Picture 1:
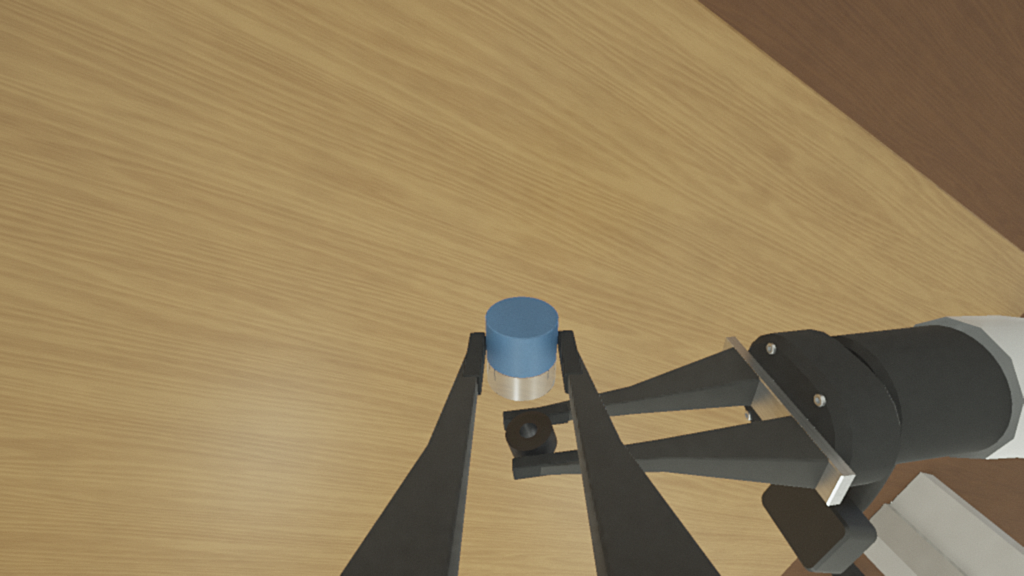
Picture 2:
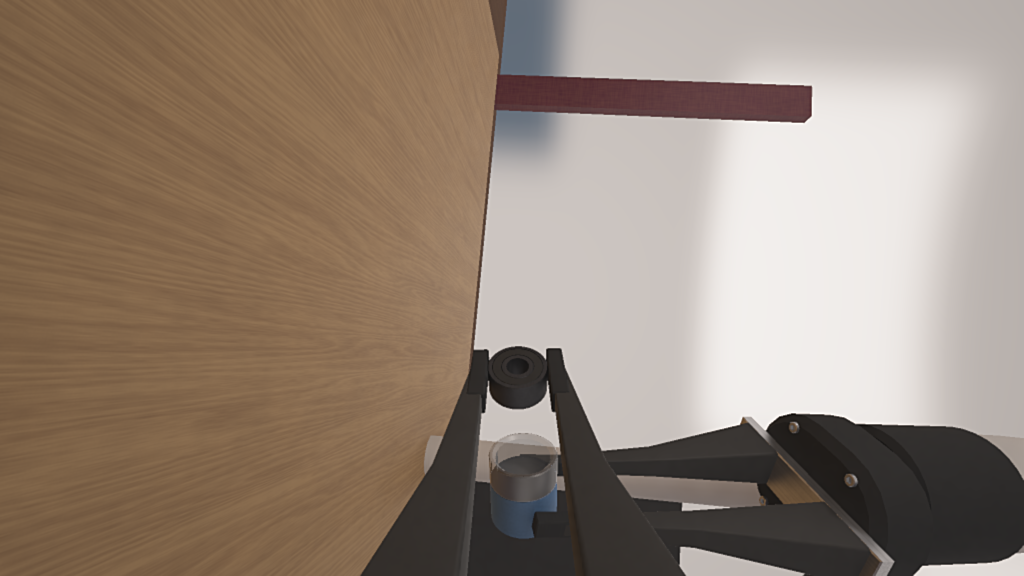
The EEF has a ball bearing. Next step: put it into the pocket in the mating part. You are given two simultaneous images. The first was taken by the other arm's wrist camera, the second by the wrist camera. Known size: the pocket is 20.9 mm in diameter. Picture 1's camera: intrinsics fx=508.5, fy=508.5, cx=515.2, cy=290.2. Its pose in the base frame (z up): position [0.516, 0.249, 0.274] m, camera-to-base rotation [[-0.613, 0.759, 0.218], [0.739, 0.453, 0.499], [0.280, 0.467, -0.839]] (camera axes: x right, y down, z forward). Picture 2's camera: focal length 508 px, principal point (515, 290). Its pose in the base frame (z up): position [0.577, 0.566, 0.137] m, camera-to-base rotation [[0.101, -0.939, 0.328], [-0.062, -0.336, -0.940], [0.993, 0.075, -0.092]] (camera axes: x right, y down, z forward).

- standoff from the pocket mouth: 31.3 mm
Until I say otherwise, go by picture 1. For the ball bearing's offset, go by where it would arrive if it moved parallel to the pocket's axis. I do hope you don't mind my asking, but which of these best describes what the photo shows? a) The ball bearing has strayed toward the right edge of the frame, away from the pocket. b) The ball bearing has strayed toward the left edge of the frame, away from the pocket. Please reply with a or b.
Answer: a
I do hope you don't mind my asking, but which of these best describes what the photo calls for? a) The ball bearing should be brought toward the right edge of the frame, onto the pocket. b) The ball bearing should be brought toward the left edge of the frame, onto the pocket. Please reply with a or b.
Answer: b
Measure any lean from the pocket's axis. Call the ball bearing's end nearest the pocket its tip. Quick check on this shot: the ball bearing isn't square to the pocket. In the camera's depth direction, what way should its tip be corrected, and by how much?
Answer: Away from the camera, 3°
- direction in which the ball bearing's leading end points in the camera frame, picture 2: [0.01, 0.80, 0.60]
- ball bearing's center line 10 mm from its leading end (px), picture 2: (517, 366)
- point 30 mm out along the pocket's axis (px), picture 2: (522, 384)
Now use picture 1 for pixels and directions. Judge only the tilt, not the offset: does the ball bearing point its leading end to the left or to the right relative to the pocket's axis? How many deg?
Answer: left, 16°
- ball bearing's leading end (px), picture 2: (518, 386)
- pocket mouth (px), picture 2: (523, 453)
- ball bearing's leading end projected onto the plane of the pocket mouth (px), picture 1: (529, 373)
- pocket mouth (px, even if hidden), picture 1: (521, 377)
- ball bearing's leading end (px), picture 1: (528, 430)
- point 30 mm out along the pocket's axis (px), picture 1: (520, 431)
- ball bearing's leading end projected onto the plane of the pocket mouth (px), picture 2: (519, 459)
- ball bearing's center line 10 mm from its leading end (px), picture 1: (534, 444)
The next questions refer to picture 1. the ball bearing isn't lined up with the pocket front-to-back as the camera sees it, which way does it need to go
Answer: forward, toward the camera
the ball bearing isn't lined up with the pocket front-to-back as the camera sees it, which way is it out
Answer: back, away from the camera
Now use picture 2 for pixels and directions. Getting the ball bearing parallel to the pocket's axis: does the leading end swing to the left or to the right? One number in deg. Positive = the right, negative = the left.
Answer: 0
